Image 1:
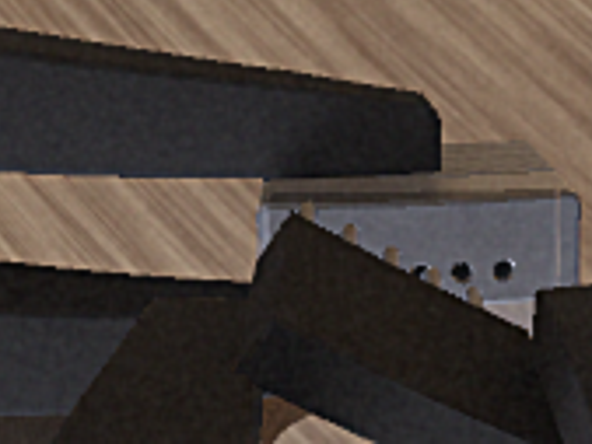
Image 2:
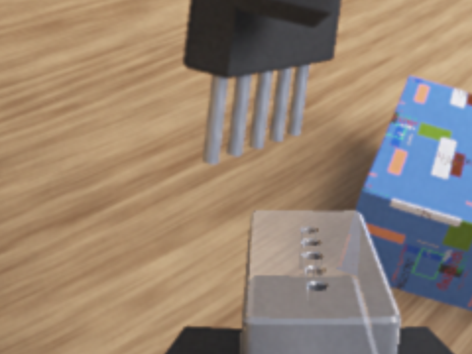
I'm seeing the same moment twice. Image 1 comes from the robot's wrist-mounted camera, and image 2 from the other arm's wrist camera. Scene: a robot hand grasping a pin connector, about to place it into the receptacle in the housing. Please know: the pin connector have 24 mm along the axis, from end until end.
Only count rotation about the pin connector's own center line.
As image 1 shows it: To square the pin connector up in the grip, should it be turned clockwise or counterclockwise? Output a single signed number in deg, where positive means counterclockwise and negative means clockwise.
31.4
